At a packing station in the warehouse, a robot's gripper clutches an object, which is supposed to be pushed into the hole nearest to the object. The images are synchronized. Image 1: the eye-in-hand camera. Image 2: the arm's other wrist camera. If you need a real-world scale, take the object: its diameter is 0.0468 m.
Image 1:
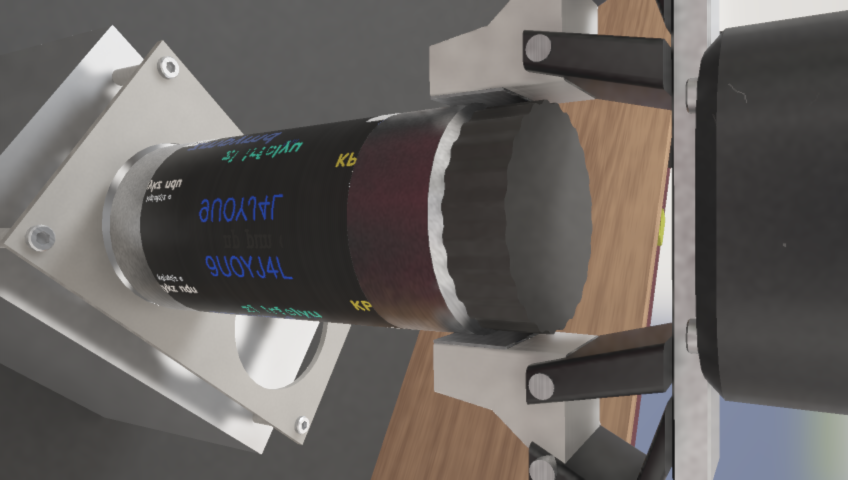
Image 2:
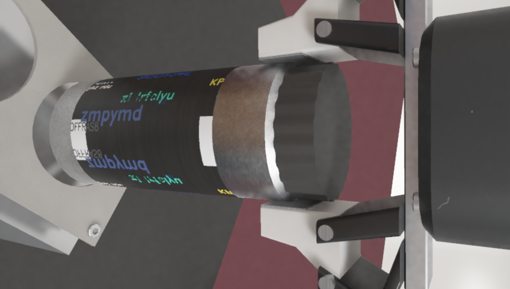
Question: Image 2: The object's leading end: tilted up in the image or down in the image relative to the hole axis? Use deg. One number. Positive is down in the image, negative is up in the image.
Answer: -1

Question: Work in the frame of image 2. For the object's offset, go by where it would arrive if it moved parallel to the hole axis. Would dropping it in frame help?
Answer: Yes

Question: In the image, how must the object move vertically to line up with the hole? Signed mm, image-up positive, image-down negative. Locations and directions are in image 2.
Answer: -1 mm

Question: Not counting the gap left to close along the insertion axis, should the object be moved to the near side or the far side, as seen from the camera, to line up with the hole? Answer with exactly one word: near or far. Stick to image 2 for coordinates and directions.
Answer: near

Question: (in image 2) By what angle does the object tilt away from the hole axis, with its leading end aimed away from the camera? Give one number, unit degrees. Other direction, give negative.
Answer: -3

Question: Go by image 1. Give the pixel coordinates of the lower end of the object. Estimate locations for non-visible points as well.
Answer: (183, 227)

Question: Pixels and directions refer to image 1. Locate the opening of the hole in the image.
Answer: (178, 225)

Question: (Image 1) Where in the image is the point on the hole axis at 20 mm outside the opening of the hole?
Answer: (227, 224)

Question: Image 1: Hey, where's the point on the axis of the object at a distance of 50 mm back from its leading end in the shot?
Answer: (313, 224)

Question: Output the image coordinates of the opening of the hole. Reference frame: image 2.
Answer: (84, 134)

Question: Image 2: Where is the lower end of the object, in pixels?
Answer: (94, 132)

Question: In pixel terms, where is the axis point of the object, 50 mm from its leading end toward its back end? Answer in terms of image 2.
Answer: (181, 132)

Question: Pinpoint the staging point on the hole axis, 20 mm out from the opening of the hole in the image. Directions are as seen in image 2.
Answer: (114, 133)

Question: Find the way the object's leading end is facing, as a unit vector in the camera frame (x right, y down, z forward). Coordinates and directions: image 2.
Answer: [-0.89, -0.01, 0.46]

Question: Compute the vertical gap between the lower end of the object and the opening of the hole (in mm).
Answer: 4 mm

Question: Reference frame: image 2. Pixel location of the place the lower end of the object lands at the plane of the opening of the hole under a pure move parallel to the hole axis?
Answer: (88, 132)

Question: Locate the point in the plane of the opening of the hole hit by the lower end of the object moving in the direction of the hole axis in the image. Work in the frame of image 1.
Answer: (173, 227)

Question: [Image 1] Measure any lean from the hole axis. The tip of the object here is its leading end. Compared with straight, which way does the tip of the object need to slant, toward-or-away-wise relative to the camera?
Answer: Toward the camera

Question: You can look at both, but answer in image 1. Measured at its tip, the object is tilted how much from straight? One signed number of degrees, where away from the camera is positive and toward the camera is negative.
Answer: +3°
